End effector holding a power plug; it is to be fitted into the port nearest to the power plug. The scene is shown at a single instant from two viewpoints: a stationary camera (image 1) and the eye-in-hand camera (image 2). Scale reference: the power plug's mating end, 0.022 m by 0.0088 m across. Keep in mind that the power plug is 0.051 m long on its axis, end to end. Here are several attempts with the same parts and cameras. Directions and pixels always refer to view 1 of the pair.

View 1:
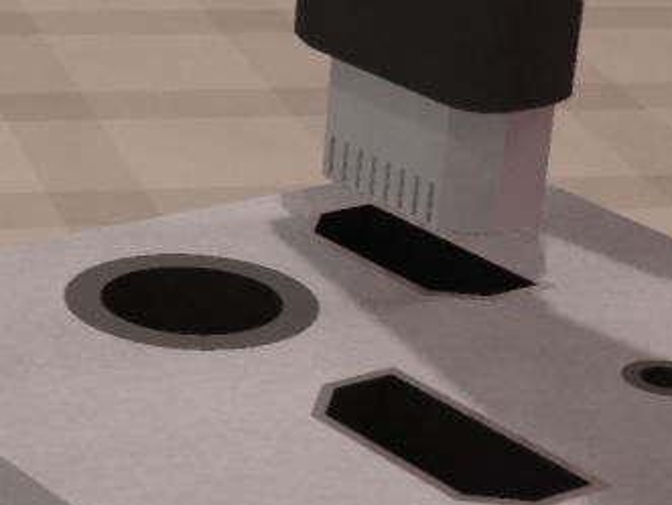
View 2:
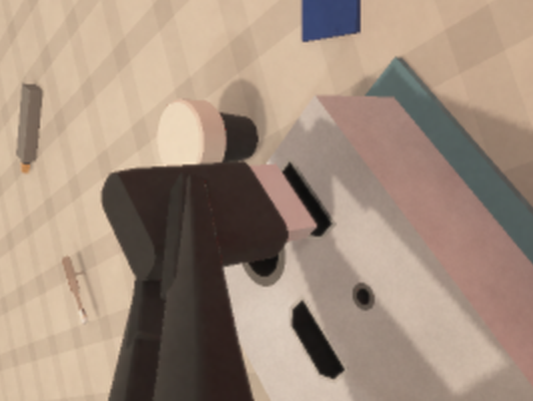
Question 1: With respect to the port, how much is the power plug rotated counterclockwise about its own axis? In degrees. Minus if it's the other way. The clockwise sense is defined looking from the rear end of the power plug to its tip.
0

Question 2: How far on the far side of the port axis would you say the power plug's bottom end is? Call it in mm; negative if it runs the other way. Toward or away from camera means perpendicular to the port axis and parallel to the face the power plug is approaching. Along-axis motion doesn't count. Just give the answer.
0.0

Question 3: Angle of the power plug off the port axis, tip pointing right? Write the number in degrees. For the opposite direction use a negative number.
0
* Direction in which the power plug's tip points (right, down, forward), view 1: [-0.07, 0.88, 0.48]

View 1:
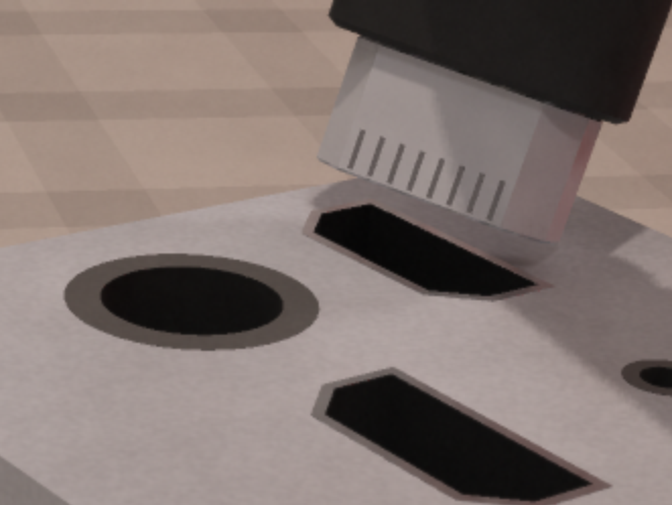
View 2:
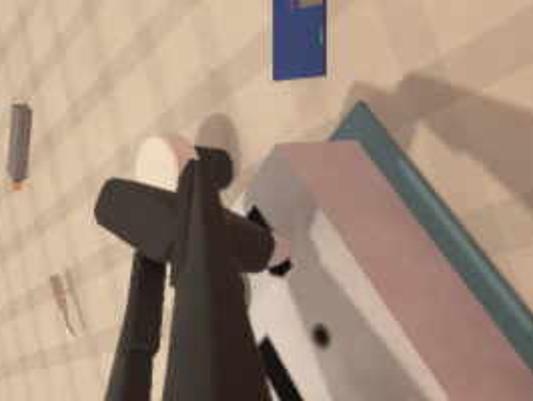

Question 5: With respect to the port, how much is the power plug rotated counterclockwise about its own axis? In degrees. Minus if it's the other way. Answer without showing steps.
29

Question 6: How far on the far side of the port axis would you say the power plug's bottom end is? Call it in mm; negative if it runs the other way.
1.3

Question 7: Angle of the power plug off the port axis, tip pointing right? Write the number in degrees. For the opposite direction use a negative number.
-14
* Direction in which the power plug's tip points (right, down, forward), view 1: [-0.32, 0.92, 0.23]

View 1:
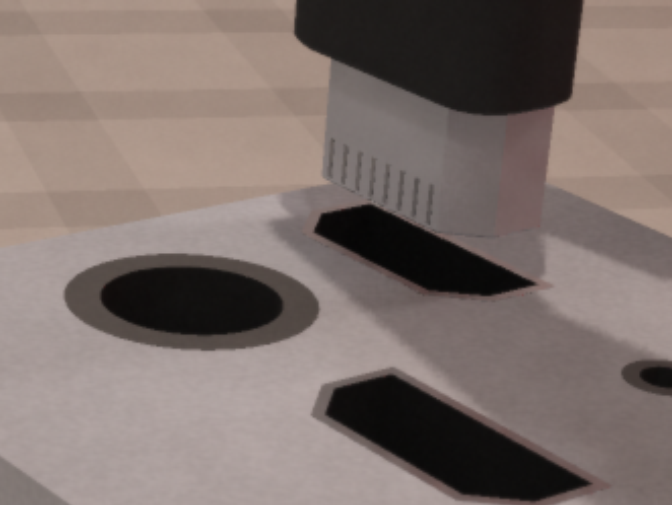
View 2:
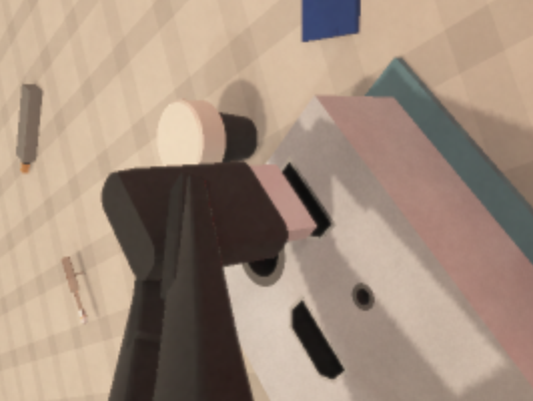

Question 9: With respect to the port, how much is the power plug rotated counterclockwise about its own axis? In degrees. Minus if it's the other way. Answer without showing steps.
0

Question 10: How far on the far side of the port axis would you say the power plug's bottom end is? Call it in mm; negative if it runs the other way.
0.0

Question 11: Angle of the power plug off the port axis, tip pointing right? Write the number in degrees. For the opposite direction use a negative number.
0
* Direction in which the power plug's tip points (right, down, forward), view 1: [-0.07, 0.88, 0.48]

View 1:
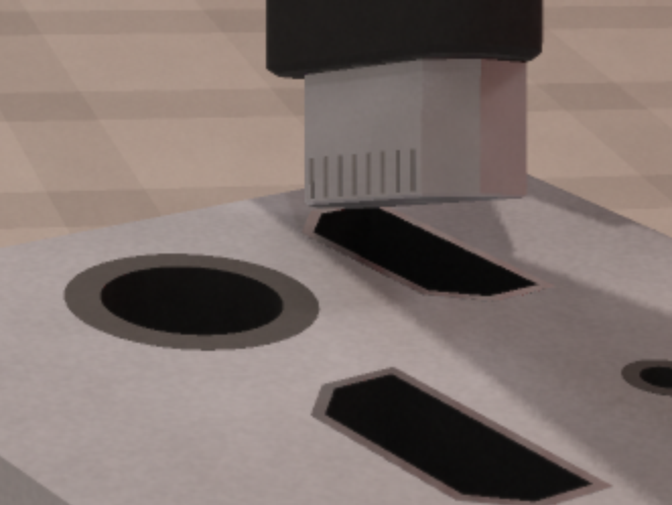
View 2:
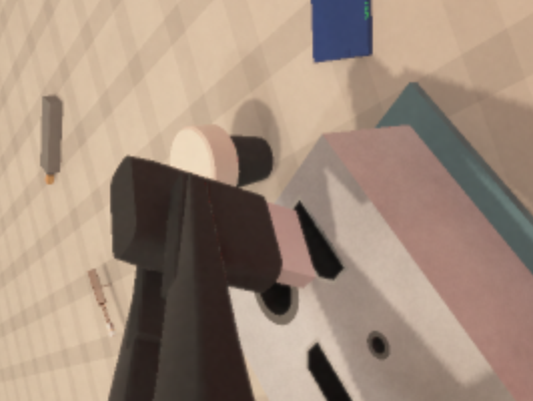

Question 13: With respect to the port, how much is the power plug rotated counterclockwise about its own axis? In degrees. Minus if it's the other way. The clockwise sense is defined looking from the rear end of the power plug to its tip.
0

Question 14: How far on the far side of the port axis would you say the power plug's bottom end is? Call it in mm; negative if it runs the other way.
-1.6

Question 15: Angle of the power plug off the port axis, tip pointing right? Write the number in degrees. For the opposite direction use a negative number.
6
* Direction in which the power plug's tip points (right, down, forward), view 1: [0.00, 0.99, 0.11]

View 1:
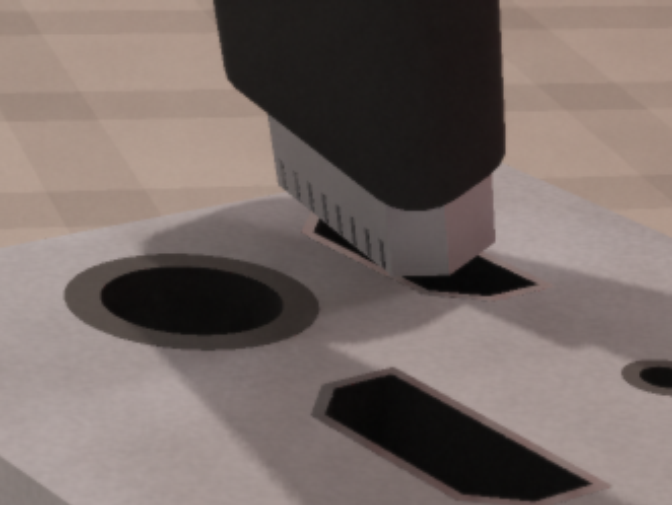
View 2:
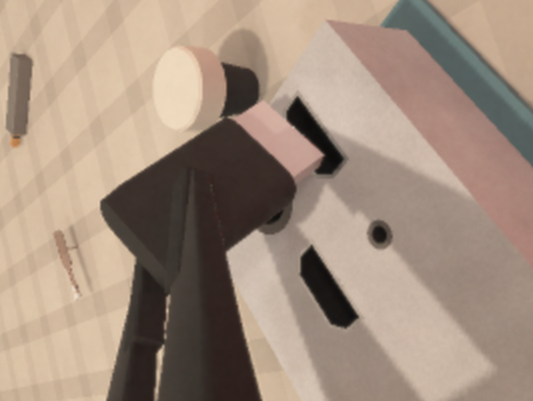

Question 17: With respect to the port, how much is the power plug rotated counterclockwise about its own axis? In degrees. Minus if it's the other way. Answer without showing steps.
1

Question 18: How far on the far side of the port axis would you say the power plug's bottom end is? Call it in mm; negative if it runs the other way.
0.9

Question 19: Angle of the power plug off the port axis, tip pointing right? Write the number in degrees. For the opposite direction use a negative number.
8
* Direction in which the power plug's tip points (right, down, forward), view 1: [0.11, 0.57, 0.82]
